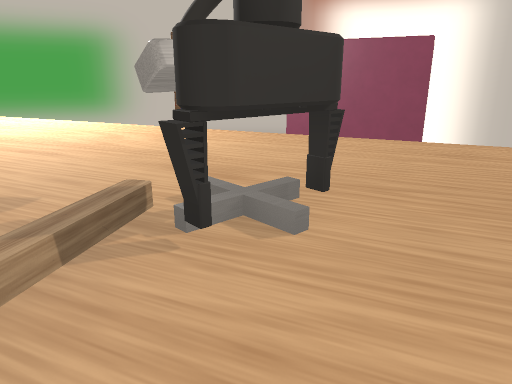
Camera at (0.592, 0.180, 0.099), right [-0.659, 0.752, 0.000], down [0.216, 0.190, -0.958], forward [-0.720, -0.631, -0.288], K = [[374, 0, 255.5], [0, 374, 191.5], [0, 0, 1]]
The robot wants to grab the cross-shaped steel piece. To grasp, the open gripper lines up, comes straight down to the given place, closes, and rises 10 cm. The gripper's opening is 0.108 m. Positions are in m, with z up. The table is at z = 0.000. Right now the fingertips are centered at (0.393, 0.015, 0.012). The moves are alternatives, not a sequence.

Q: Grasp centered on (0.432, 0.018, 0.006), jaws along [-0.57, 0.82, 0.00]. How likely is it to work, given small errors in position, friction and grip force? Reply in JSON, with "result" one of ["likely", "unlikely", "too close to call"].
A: {"result": "unlikely"}

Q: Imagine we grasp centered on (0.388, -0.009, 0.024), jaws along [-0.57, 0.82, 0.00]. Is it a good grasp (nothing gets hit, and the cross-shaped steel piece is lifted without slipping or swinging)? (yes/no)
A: no

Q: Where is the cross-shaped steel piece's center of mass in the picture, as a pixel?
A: (244, 200)
